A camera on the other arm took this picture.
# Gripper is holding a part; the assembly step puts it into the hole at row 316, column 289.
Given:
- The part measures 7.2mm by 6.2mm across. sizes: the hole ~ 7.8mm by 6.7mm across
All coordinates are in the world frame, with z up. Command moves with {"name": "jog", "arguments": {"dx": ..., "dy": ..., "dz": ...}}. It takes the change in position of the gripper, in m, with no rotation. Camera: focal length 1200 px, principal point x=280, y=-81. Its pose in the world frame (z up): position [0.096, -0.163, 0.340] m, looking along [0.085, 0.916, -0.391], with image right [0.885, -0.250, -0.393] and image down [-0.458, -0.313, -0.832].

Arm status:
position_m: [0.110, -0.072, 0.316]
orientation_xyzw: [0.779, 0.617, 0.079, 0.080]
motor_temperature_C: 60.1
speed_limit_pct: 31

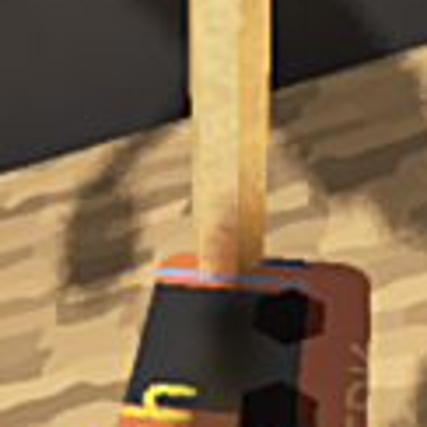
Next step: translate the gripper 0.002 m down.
{"name": "jog", "arguments": {"dx": 0.000, "dy": 0.000, "dz": -0.002}}
